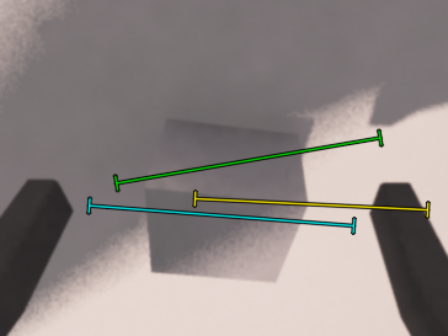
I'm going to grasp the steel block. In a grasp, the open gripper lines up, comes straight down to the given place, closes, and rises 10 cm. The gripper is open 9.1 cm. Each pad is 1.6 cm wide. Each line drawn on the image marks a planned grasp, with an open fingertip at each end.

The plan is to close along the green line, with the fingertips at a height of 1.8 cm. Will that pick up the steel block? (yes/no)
no
